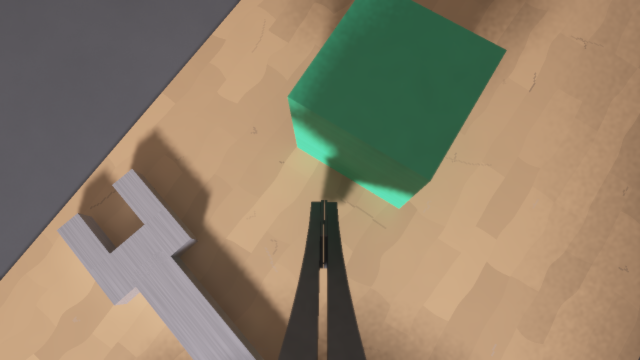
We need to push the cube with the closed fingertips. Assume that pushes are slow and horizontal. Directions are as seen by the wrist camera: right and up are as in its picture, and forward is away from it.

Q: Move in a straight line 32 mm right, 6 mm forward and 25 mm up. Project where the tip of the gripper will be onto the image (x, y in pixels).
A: (393, 160)

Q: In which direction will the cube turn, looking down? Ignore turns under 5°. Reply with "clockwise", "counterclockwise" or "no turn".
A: counterclockwise
